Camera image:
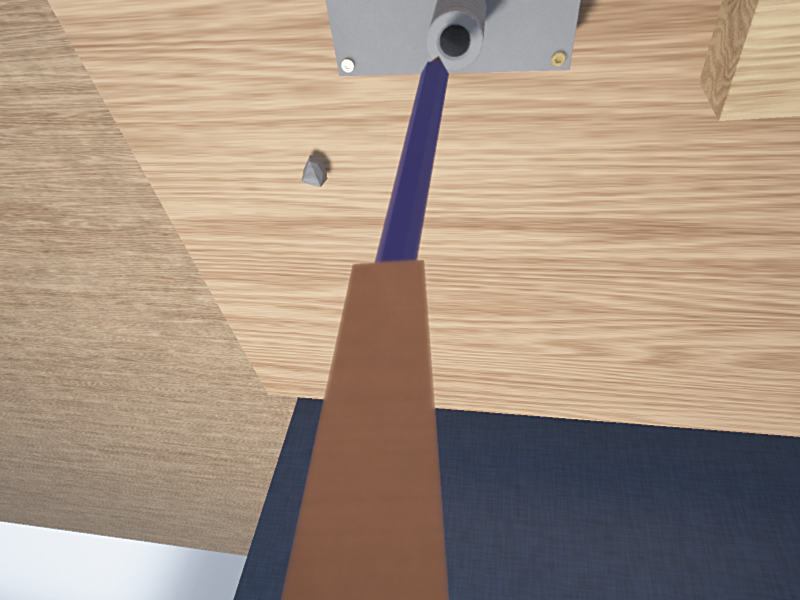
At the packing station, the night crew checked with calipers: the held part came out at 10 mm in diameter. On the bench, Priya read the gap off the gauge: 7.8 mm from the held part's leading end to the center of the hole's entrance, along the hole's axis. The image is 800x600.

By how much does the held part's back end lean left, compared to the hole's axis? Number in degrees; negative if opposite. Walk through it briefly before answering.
Leading end at (438, 57)
50 mm back along its center line: (422, 132)
If it were straight, that would be at (422, 129)
The difference has a component of 1.1 px right
At about 3.3 px/mm, that's 1.1 / 3.3 = 0.3 mm
Its back end leans asin(0.3 / 50) = 0° that way
Answer: 0
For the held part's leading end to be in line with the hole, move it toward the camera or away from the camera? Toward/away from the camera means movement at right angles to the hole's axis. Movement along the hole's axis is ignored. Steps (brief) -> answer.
Leading end at (438, 57), hole at (454, 42)
Gap along the axis ≈ 7.8 mm
Pushed straight in, it lands at (440, 48)
Its miss has a component of 9.4 px away from the camera
Scale that way ≈ 2.78 px/mm
Offset = 9.4 / 2.78 = 3.4 mm
Answer: toward
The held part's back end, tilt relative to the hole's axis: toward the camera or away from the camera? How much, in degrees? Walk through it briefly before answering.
Leading end at (438, 57)
50 mm back along its center line: (422, 132)
If it were straight, that would be at (422, 129)
The difference has a component of 3.4 px away from the camera
At about 2.99 px/mm, that's 3.4 / 2.99 = 1.1 mm
Its back end leans asin(1.1 / 50) = 1° that way, so its leading end points toward the camera
Answer: away, 1 degree
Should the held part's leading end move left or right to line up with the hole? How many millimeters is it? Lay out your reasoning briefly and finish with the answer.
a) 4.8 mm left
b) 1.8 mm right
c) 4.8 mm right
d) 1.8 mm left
Leading end at (438, 57), hole at (454, 42)
Gap along the axis ≈ 7.8 mm
Pushed straight in, it lands at (440, 48)
Its miss has a component of 12.9 px left
Scale that way ≈ 2.67 px/mm
Offset = 12.9 / 2.67 = 4.8 mm
Answer: c
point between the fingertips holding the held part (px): (393, 291)
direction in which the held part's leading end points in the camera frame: [0.14, -0.76, 0.63]
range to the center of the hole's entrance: 21.2 cm
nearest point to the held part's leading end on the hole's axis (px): (453, 51)
